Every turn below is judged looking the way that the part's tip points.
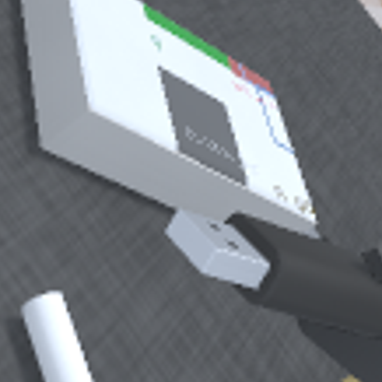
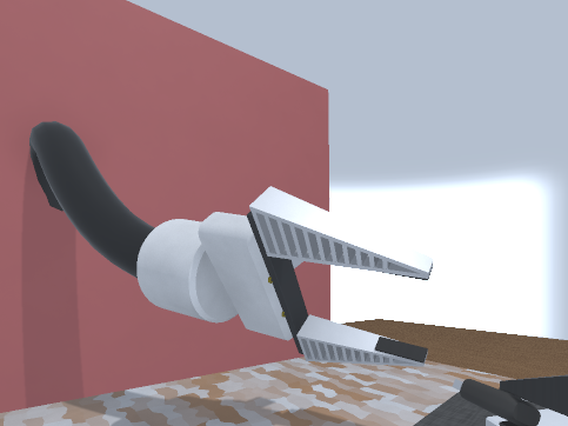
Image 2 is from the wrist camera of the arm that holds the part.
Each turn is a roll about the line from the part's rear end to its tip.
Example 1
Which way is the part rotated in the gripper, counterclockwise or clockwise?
clockwise

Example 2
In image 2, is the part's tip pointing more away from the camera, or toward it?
away
